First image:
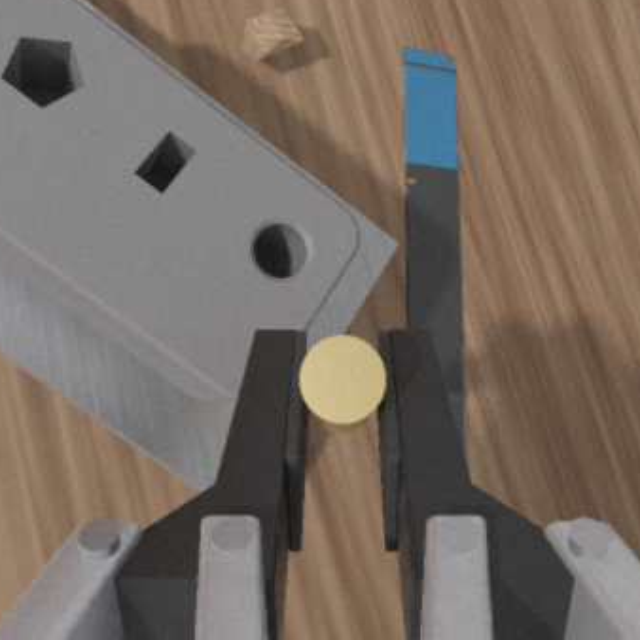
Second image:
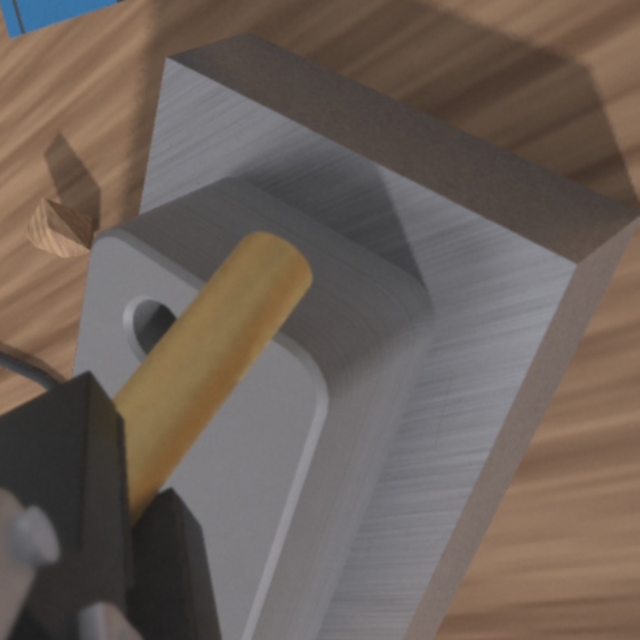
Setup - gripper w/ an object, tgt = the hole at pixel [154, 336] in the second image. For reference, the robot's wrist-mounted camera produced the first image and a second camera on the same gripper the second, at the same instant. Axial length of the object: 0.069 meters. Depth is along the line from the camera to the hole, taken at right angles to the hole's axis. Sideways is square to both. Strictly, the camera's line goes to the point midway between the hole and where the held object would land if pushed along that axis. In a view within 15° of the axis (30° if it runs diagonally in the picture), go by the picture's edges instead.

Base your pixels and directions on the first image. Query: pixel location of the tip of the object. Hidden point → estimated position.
[342, 405]

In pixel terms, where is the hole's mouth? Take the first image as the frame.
[282, 249]

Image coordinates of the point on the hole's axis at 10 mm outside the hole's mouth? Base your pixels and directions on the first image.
[295, 240]

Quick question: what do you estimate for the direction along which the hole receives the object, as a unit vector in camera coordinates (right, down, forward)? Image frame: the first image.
[-0.35, 0.27, 0.90]

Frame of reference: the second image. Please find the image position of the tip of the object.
[275, 263]

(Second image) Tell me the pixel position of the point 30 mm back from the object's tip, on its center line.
[162, 408]

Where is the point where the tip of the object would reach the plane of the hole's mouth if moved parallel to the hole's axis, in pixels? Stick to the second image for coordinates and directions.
[291, 254]

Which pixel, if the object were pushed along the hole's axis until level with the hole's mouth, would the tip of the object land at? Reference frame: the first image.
[336, 405]

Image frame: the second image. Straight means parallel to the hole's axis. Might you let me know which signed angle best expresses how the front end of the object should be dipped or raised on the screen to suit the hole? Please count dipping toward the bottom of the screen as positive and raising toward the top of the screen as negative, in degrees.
+19°

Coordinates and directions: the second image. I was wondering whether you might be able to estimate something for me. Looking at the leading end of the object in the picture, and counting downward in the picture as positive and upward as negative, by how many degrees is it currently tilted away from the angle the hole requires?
-19°

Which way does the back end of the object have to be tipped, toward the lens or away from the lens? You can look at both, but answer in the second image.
Toward the lens

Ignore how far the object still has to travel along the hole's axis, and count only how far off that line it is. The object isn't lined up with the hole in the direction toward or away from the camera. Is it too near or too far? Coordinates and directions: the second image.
Too near

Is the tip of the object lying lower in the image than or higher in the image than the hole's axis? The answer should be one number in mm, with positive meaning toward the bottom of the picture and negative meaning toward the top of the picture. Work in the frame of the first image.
37.6

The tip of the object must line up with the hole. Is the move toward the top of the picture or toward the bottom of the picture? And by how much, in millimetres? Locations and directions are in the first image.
Up, 37.6 mm
